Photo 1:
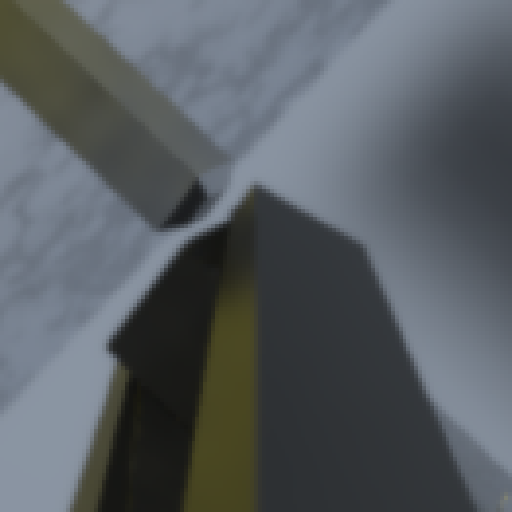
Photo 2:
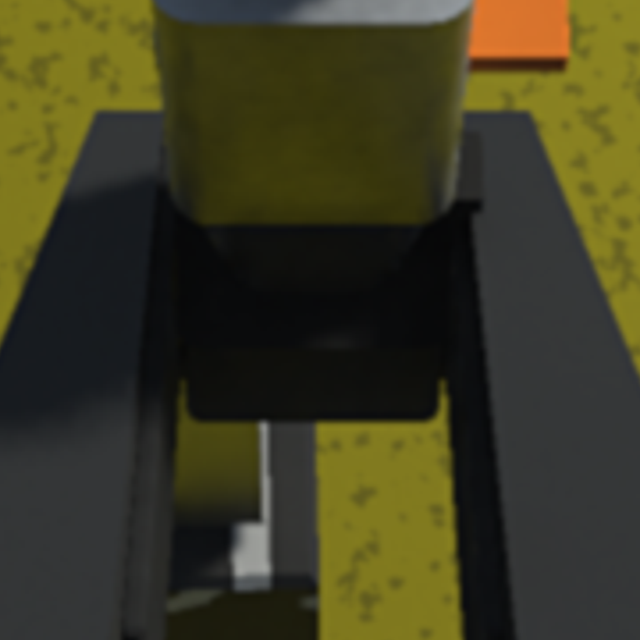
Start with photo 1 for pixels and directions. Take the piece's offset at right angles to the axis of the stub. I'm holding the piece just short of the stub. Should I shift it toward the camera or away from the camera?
I should shift it toward the camera.
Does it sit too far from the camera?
Yes.
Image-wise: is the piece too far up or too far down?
Too far down
